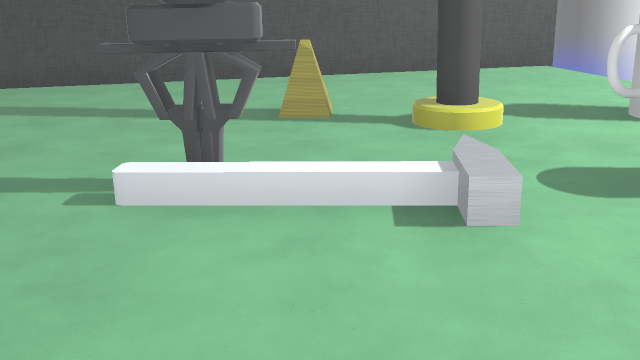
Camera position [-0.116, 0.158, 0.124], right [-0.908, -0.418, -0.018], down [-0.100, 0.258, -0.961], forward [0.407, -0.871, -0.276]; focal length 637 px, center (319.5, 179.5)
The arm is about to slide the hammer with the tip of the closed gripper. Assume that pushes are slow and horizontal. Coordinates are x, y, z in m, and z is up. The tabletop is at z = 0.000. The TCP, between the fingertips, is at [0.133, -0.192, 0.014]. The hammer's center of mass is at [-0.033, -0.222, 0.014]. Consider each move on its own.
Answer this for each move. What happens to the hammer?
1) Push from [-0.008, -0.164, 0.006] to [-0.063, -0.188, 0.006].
It slides, and turns counterclockwise by about 25° (seen from above).
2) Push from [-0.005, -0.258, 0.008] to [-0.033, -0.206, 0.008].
It slides, and turns counterclockwise by about 20° (seen from above).
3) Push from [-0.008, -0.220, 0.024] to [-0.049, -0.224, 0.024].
It slides along with almost no turn.
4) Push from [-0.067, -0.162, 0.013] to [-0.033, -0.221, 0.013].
It slides along with almost no turn.
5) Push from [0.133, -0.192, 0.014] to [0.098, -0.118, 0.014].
It slides, and turns counterclockwise by about 25° (seen from above).
